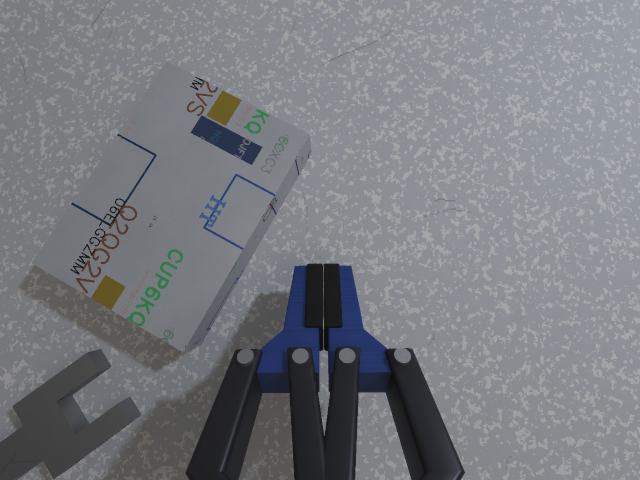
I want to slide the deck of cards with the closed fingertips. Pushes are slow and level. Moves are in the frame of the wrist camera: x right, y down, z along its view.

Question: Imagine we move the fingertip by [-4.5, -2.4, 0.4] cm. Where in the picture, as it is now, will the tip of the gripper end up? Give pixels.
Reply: [205, 213]

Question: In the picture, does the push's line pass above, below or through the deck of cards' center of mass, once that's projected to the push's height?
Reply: Through it

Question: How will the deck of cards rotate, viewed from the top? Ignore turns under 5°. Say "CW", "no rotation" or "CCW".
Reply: no rotation
